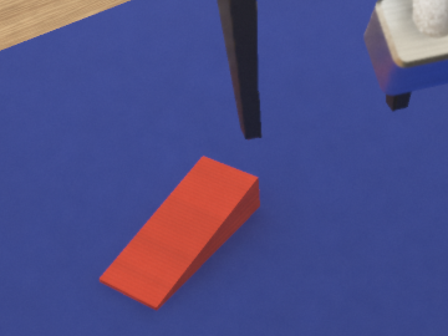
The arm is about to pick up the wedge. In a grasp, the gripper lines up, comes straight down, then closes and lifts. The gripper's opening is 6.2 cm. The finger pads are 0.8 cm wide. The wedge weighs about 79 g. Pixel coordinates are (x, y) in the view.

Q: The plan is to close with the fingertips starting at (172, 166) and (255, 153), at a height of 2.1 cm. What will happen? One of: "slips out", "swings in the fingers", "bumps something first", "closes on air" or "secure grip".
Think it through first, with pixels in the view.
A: Way in: clear.
The fingers overlap it by 0.6 cm from their tips.
They meet a corner or a slope.
That's too steep for friction to hold.
Answer: slips out
